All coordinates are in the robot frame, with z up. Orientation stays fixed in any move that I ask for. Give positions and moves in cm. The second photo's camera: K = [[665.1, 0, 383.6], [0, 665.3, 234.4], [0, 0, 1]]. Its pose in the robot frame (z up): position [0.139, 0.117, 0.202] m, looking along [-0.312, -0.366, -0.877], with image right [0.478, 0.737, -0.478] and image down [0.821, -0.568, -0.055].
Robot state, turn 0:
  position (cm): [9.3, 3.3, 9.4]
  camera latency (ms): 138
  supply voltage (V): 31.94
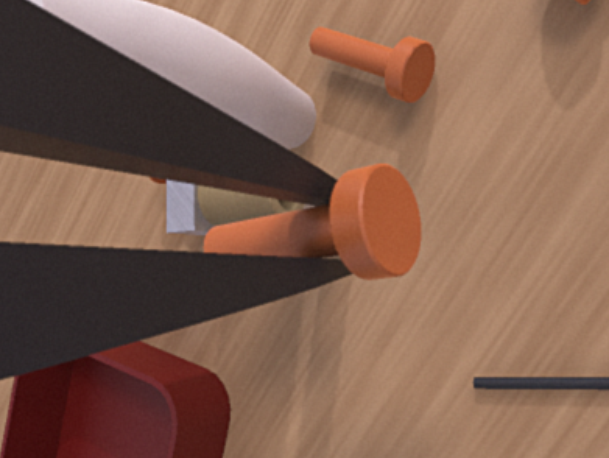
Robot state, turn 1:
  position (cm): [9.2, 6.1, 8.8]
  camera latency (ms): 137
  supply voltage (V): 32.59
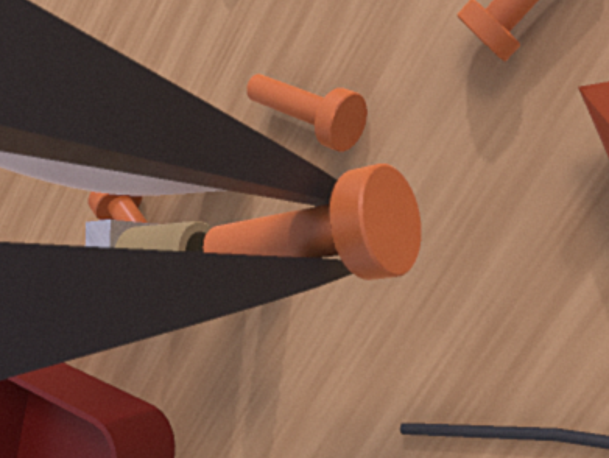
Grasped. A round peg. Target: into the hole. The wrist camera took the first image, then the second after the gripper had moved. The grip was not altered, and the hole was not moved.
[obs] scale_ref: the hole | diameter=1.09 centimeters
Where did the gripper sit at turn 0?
[9.3, 3.3, 9.4]
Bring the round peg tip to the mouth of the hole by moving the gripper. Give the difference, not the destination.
[-1.4, -2.1, -2.0]
